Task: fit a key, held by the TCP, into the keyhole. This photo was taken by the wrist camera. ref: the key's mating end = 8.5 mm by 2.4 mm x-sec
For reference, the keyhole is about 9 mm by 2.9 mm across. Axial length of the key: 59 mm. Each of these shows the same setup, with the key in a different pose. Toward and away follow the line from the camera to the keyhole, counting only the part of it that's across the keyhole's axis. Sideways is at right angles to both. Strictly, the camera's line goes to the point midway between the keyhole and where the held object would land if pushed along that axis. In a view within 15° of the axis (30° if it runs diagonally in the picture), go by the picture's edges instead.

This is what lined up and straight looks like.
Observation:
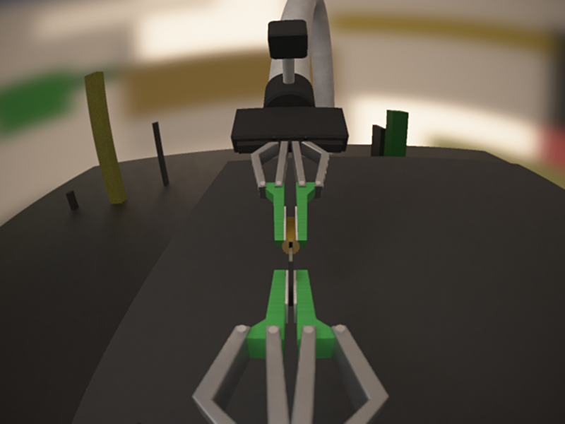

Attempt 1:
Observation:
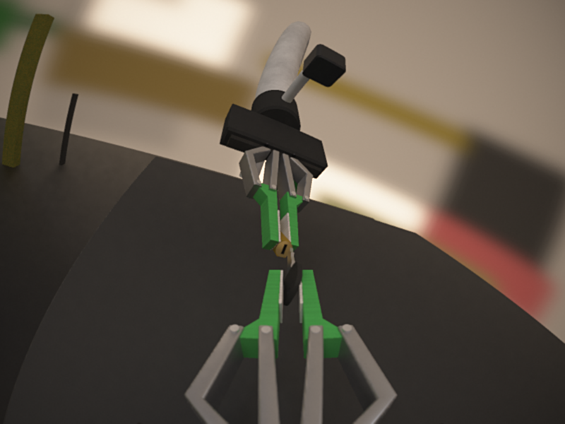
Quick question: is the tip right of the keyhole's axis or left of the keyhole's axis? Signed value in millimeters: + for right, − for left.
4

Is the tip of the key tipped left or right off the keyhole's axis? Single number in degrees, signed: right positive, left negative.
19

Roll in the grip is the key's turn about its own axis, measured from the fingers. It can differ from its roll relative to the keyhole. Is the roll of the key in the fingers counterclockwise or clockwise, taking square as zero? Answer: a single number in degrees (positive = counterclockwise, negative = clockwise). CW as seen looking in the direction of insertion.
-25

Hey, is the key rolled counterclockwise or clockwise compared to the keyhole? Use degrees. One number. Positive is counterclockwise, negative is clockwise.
-1

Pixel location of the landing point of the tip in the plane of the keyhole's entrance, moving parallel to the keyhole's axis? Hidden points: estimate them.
x=288, y=246

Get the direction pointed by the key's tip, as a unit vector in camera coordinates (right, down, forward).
[0.03, -0.36, 0.93]

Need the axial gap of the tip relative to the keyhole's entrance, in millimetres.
5

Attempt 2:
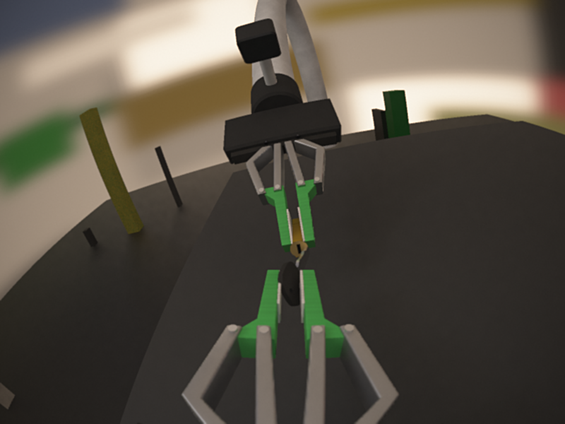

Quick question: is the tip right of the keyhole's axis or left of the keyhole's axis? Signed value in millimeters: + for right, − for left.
6

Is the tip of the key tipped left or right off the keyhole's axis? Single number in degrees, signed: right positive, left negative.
16

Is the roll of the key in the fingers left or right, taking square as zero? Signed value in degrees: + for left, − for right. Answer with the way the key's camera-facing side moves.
26

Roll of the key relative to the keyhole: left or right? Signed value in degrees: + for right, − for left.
-15

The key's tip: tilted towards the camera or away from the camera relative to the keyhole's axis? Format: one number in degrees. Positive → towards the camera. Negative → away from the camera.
1

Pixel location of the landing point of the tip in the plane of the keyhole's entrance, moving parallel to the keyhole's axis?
x=307, y=247

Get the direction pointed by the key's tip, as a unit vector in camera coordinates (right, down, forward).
[0.29, -0.40, 0.87]

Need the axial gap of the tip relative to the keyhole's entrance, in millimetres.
1

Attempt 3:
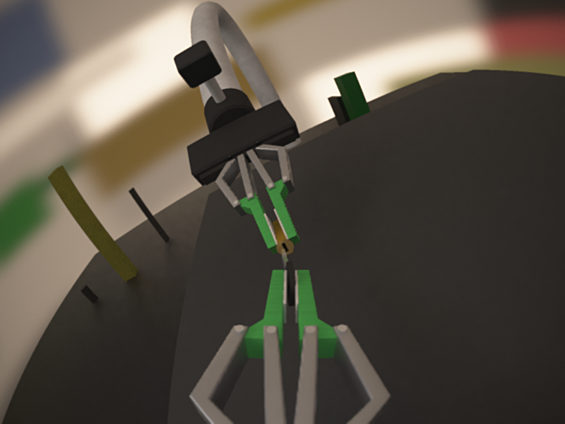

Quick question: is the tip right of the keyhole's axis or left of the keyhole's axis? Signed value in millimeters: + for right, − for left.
-2

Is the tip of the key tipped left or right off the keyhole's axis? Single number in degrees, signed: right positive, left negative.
1

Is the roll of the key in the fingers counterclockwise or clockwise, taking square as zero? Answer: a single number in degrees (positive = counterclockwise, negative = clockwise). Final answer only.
-2

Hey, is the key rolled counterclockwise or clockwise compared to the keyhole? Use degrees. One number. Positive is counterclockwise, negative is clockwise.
-26

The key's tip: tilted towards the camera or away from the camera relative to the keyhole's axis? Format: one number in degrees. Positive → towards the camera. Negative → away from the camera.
0

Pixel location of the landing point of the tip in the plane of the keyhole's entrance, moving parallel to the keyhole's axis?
x=282, y=246

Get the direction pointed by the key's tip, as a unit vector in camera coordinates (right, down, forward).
[-0.10, -0.34, 0.94]

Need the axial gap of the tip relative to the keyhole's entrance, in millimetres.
6

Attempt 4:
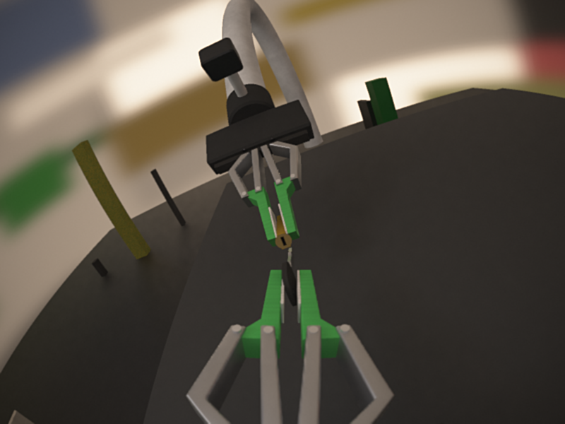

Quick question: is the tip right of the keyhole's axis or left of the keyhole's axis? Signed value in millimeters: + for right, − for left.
6

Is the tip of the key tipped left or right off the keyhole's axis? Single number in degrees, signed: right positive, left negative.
2

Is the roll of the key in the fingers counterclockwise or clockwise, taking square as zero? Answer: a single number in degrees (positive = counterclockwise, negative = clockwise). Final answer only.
18

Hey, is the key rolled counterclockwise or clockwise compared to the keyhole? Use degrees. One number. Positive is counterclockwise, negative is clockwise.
-1

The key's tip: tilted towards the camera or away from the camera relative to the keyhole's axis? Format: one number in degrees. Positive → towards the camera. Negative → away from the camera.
1

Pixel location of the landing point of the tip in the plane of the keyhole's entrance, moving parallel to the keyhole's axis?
x=289, y=239

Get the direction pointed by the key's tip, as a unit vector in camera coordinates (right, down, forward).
[0.03, -0.36, 0.93]

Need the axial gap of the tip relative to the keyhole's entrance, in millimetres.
18
